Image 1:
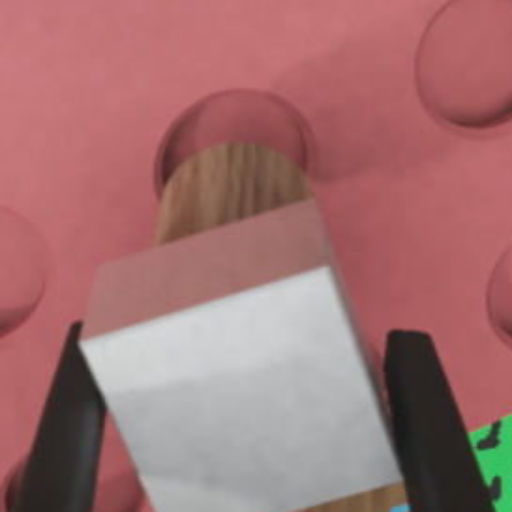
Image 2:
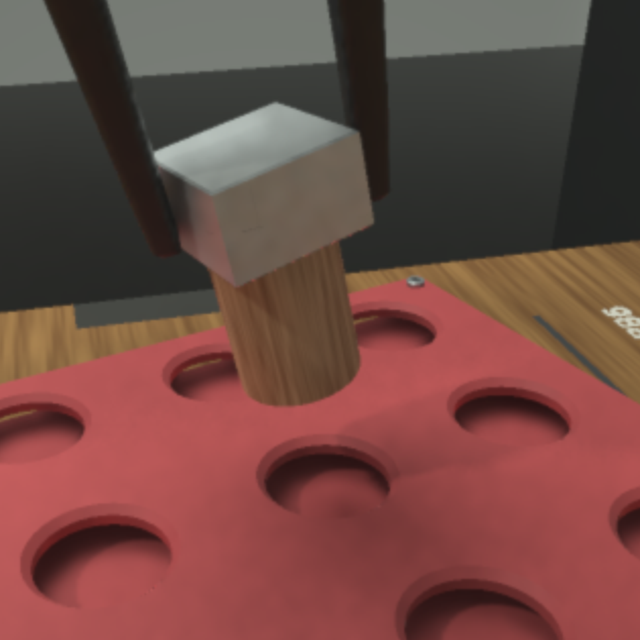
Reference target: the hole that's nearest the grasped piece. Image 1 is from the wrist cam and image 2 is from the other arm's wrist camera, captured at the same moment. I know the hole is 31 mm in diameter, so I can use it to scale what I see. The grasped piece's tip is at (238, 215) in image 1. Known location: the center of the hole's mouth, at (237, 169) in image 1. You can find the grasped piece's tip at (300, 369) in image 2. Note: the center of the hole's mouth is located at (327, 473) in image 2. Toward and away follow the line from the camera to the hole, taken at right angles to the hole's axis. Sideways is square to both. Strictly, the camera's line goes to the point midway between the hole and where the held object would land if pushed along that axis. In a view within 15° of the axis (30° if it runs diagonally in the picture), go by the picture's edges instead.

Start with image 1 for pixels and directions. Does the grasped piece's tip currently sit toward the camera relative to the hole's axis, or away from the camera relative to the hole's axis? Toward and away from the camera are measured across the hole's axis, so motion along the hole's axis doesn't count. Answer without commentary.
Toward

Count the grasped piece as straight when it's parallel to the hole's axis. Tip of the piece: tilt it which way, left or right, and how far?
11° to the left

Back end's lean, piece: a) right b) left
b
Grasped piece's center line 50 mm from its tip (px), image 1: (244, 394)
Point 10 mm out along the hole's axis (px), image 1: (248, 188)
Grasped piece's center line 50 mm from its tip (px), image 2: (251, 162)
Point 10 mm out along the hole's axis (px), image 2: (328, 439)
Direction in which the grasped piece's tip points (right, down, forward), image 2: [0.22, 0.79, 0.58]
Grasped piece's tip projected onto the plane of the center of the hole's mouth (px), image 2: (300, 469)
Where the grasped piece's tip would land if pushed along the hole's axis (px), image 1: (208, 158)
